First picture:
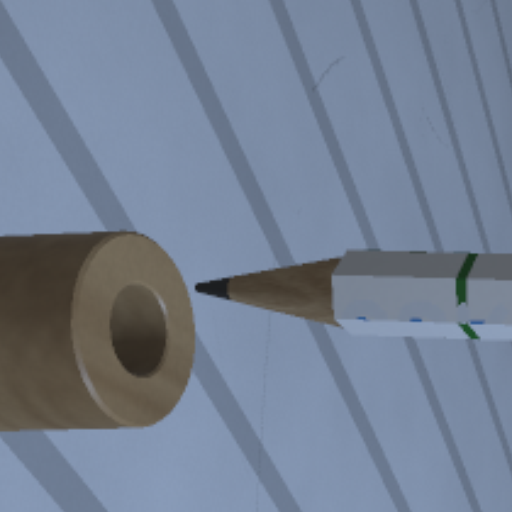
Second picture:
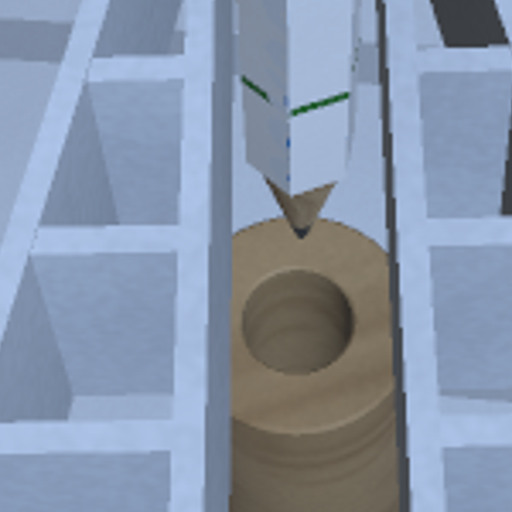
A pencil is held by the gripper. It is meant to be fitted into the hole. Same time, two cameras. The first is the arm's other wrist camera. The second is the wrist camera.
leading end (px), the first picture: (196, 287)
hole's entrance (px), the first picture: (141, 329)
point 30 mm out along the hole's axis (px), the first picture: (399, 321)
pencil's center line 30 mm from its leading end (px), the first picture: (445, 295)
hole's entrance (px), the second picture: (297, 319)
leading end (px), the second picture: (301, 234)
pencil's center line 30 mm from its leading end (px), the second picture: (300, 79)
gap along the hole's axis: 3.9 mm
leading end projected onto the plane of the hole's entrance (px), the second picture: (302, 253)
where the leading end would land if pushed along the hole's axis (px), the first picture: (164, 288)
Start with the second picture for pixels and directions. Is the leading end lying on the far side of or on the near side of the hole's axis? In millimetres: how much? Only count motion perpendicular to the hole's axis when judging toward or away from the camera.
far side, 6.7 mm
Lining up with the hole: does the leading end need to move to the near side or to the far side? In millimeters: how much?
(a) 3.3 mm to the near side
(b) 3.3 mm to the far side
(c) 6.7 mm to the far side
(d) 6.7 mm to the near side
d
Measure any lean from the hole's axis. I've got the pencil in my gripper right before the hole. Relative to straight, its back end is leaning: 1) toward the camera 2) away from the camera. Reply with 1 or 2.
1
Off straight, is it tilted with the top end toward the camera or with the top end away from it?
Top toward
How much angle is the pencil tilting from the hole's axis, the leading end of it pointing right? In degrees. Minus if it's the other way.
-1
